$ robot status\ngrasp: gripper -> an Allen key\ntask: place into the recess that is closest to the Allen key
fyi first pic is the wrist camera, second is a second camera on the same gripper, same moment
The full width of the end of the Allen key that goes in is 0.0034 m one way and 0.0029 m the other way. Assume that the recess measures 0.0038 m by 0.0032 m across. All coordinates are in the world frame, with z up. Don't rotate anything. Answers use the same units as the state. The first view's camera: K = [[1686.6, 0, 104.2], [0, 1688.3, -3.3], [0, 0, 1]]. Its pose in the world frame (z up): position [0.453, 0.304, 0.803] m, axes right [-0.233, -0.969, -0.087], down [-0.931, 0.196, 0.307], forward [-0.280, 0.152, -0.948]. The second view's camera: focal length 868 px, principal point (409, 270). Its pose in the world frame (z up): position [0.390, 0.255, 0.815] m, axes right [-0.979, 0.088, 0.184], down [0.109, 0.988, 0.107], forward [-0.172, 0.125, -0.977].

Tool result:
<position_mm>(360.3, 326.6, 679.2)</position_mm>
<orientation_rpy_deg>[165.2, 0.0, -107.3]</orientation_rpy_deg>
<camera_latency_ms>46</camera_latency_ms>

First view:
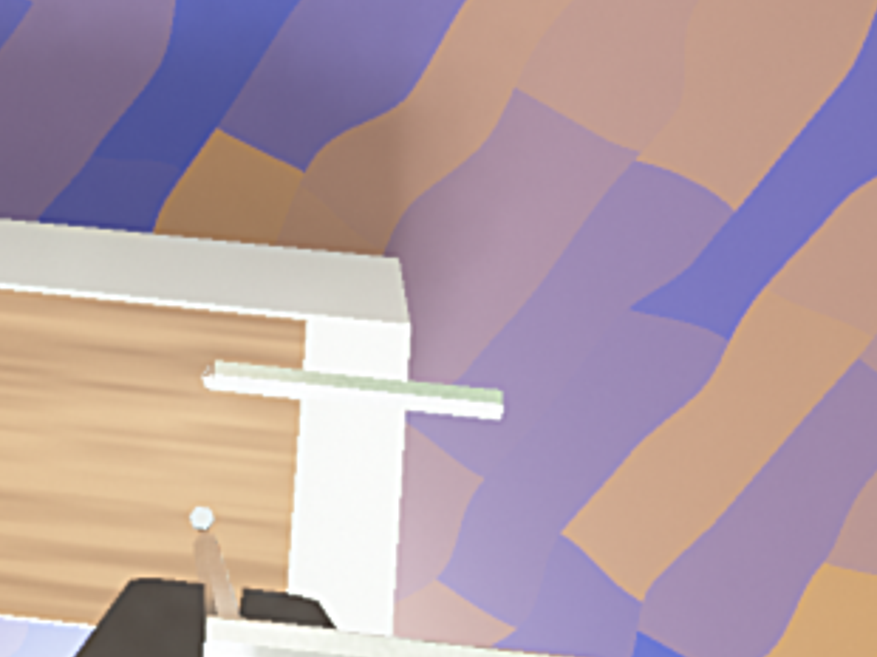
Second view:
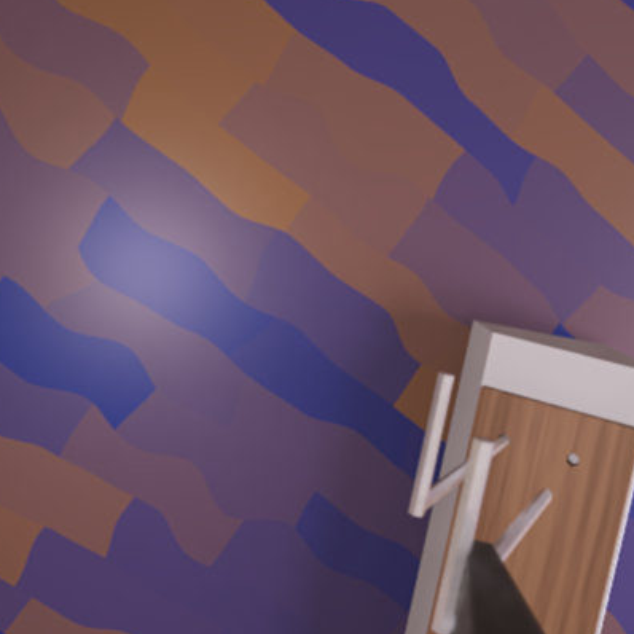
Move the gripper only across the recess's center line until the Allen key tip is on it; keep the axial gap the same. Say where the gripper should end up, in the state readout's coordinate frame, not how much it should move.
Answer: (360.3, 326.5, 679.2)
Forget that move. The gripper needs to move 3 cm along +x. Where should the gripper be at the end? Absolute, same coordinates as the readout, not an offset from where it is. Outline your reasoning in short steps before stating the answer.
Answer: Now at (360.3, 326.6, 679.2)
Move by (30.0, 0.0, 0.0)
x: 360.3 + 30.0 = 390.3
y: 326.6 + 0.0 = 326.6
z: 679.2 + 0.0 = 679.2
Final answer: (390.3, 326.6, 679.2)
